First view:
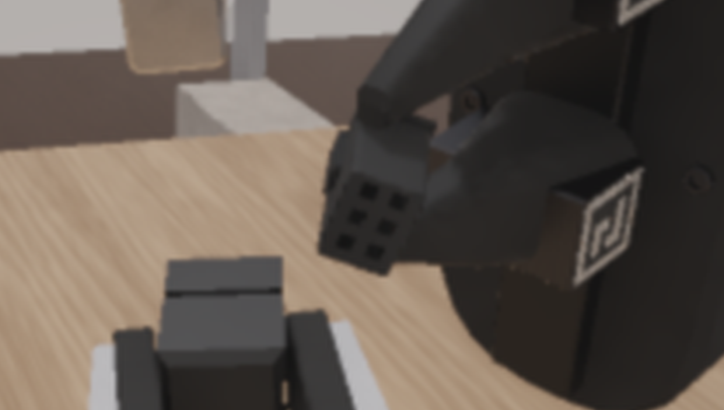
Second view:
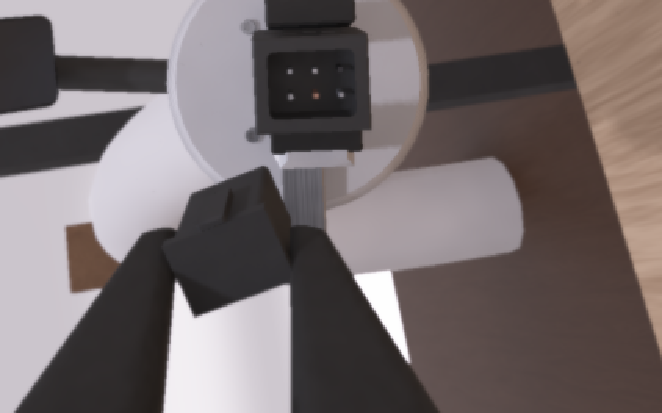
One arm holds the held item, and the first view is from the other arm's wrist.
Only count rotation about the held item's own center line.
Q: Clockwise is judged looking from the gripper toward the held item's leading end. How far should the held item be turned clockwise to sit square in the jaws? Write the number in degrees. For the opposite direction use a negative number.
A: 20
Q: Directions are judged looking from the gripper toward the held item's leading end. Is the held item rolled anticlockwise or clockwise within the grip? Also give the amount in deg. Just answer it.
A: Anticlockwise, 20°
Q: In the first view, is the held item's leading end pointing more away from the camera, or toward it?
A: Toward
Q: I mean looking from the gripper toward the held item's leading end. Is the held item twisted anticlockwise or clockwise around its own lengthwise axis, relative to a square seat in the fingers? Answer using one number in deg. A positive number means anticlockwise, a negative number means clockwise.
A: 20
